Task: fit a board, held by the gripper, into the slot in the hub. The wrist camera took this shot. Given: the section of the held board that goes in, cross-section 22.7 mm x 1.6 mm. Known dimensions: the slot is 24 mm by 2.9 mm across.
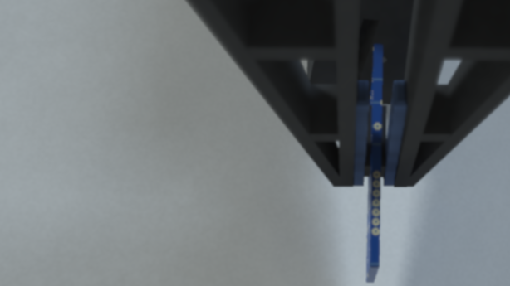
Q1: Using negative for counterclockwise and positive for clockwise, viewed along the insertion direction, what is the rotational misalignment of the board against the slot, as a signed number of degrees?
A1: -9°
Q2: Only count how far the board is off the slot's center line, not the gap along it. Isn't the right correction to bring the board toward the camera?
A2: Yes
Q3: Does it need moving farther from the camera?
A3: No.
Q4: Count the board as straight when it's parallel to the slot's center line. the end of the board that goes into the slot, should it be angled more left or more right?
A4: left
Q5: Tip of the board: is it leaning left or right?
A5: Right.
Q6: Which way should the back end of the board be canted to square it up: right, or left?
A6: It should be canted right.
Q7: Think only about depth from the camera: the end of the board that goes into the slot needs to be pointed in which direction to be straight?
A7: Away from the camera
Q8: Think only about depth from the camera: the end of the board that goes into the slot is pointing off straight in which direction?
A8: Toward the camera
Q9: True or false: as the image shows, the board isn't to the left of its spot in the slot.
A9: True
